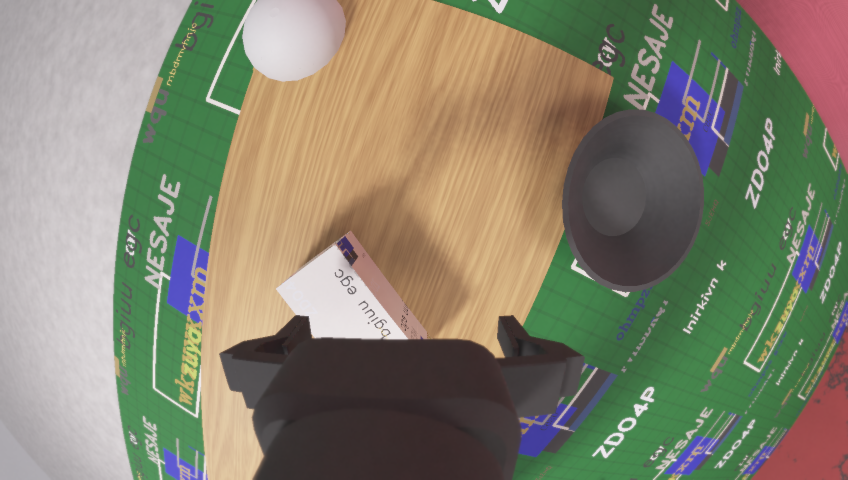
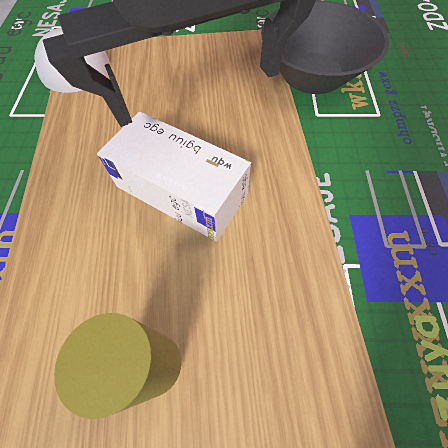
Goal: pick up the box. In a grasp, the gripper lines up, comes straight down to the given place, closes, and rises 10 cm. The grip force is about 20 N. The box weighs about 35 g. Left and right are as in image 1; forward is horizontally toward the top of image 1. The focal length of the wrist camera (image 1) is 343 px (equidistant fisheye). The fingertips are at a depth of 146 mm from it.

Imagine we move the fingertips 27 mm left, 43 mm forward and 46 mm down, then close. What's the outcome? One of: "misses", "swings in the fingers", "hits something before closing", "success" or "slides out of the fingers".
misses
